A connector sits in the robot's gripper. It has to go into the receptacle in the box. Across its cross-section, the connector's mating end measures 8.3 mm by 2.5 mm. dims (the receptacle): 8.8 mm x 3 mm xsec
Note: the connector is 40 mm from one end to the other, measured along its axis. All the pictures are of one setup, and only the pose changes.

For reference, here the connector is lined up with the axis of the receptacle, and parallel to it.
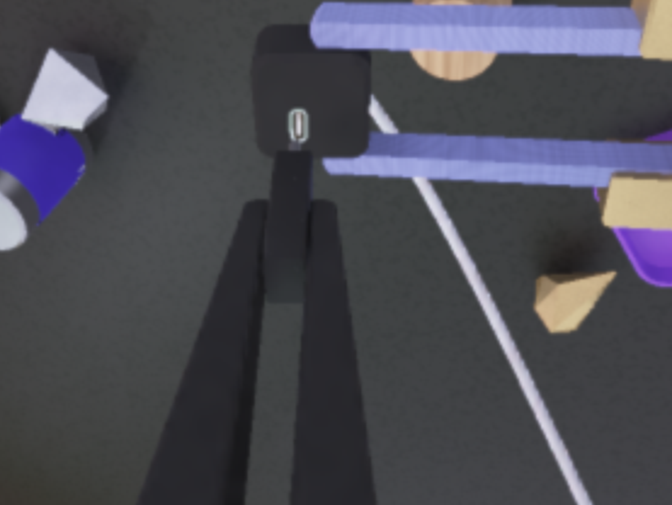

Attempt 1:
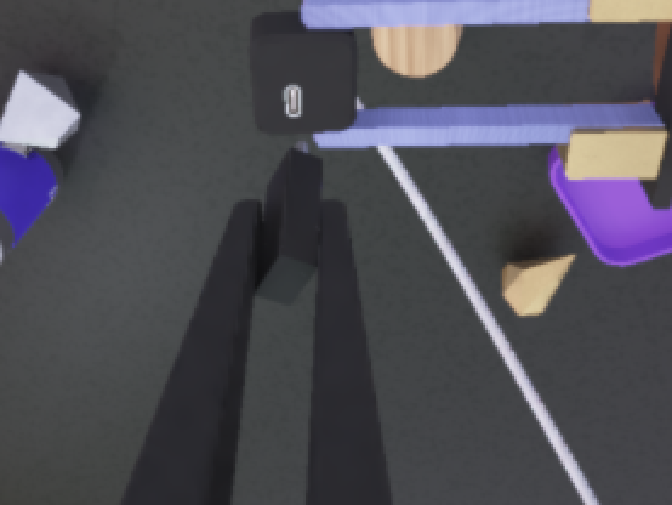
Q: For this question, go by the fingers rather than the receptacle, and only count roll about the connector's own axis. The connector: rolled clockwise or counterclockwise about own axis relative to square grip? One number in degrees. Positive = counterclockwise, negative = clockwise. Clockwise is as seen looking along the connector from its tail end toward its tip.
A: -27

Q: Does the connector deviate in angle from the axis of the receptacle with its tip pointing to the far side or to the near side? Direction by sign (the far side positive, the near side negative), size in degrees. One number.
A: -3

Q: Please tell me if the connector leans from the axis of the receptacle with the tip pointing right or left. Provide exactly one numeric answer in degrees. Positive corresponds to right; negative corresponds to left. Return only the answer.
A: 5
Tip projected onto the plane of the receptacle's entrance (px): x=292, y=87
